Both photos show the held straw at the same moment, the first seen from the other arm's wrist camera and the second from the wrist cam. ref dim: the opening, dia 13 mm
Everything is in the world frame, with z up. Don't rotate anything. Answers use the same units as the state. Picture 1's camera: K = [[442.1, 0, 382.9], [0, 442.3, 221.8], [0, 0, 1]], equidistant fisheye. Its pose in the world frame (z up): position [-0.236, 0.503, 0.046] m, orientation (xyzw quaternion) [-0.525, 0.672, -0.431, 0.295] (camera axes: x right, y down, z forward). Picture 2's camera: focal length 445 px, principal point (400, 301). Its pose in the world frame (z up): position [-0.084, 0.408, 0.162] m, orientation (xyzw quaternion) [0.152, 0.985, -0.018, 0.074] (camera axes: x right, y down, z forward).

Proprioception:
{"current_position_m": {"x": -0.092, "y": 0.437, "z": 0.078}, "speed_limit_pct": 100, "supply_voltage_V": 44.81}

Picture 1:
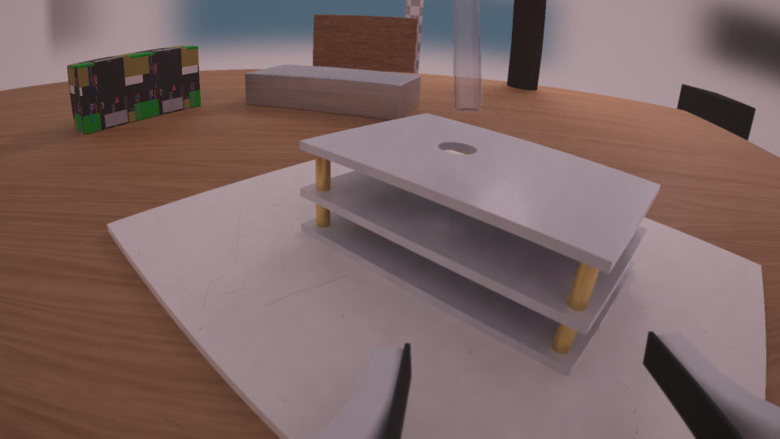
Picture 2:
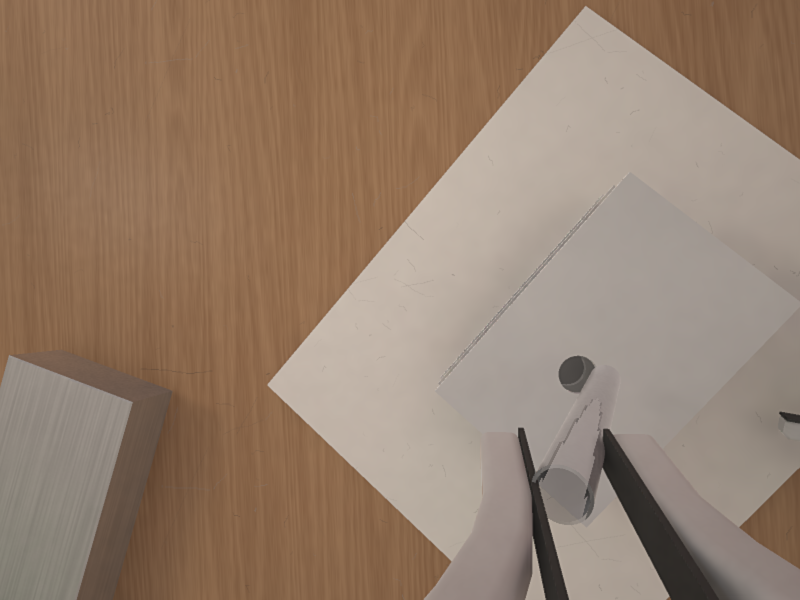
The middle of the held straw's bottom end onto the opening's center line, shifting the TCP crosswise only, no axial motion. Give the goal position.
{"x": -0.087, "y": 0.437, "z": 0.078}
